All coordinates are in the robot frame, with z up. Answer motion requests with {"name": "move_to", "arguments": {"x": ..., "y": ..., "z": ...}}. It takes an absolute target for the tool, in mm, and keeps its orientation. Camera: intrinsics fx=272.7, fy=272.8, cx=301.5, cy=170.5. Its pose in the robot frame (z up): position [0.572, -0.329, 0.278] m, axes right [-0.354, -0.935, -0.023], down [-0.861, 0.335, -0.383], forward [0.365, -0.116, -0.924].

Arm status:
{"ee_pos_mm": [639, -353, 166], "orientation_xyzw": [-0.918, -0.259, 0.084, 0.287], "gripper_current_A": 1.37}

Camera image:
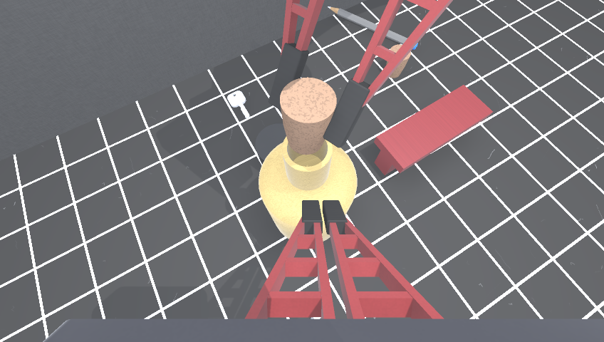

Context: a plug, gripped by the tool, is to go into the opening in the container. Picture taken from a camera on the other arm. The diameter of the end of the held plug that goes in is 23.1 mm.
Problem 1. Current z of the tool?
166 mm
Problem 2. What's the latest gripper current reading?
1.37 A
